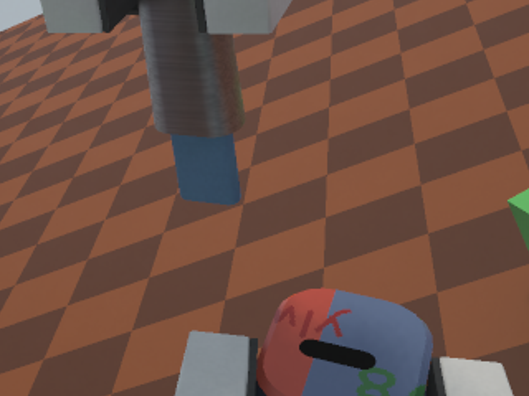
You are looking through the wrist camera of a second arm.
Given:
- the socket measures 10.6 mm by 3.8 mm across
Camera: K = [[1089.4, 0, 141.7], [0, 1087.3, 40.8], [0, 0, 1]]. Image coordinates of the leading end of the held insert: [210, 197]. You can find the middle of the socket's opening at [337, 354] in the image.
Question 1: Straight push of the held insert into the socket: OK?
No. Swing the held insert's tail end 9.1 degrees to the right, pivoting on its tip. Roll it 5.3 degrees anticlockwise, as seen from its tail end. Move the held insert 20 mm to the right and 21 mm toward the viewer. Then guide it straight in.
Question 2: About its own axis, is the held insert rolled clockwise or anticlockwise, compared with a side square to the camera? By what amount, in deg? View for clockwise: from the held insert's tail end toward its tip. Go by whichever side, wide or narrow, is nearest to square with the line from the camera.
Clockwise, 26.5 degrees
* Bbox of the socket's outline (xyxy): [299, 339, 376, 369]
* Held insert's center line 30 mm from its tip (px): [184, 16]
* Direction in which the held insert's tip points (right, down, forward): [0.15, 0.91, 0.38]
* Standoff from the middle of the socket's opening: 10 mm
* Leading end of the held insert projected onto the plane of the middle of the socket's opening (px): [208, 252]
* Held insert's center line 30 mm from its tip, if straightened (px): [217, 18]
